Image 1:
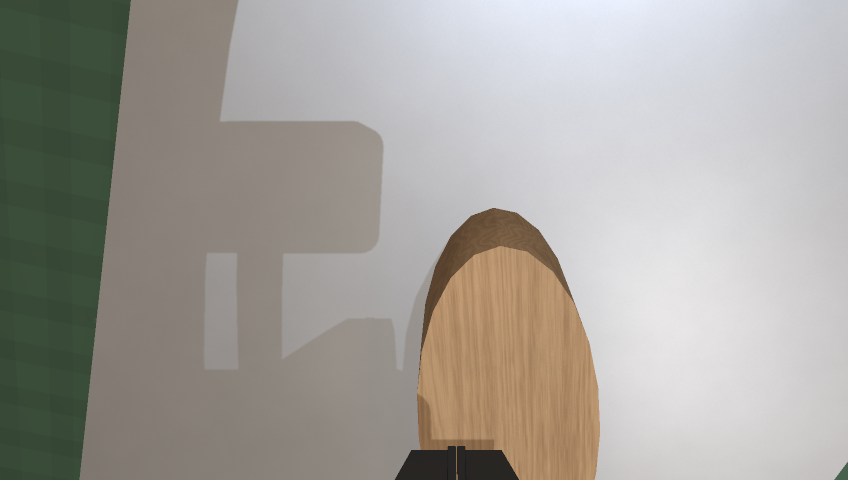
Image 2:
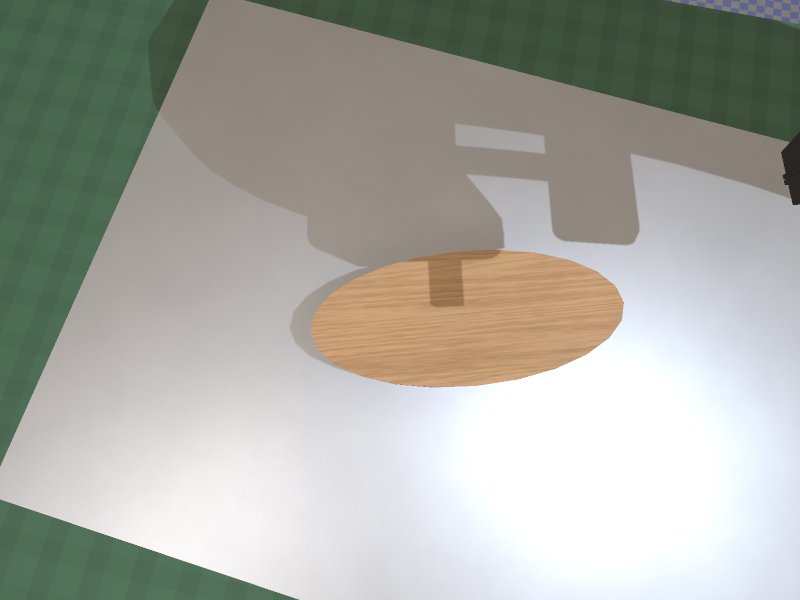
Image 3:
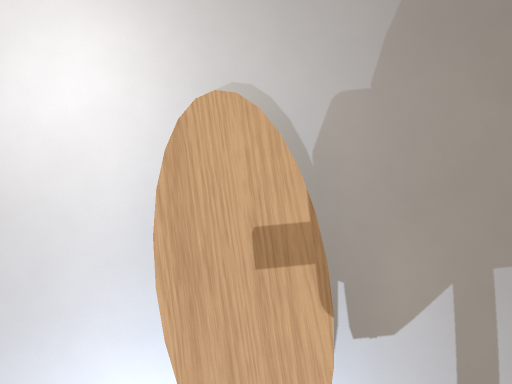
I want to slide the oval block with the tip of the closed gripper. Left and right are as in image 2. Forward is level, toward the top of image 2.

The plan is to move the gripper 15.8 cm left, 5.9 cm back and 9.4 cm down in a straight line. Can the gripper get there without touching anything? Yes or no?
Yes
